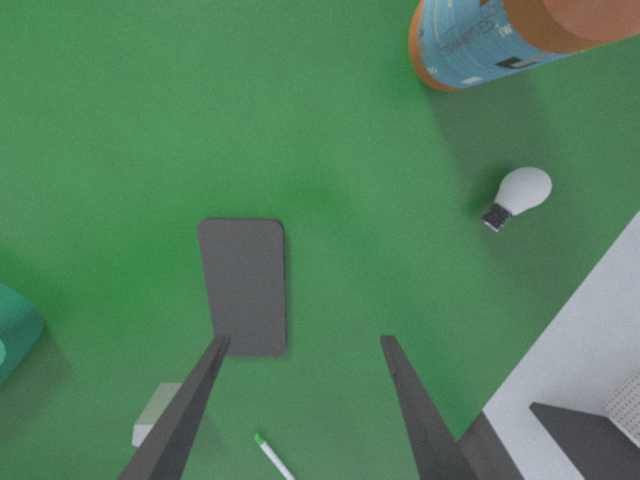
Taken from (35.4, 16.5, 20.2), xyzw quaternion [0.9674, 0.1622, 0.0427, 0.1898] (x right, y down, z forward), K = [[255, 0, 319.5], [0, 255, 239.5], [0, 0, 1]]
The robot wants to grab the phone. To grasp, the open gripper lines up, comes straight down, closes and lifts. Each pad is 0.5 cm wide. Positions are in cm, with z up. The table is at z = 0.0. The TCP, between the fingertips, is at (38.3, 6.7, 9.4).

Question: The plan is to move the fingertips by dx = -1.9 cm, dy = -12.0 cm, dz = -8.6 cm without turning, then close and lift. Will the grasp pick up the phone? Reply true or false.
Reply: false
